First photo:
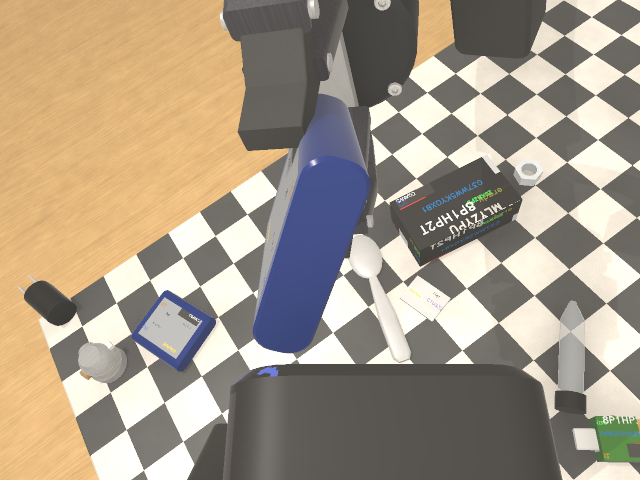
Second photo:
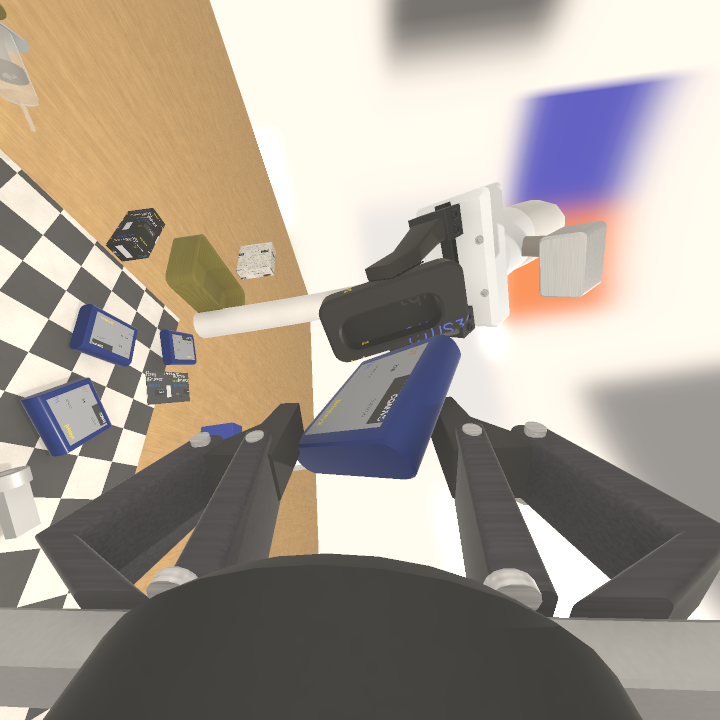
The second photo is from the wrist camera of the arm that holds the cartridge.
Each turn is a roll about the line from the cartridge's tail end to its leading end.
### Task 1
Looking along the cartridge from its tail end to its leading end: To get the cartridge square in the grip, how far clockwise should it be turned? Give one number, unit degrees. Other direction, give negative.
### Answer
33.0
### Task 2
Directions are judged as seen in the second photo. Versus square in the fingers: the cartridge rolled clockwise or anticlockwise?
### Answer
anticlockwise
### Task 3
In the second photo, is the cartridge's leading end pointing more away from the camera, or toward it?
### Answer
away
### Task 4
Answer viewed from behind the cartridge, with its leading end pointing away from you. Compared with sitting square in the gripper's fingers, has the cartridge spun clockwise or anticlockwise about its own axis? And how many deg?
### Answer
anticlockwise, 33.0°
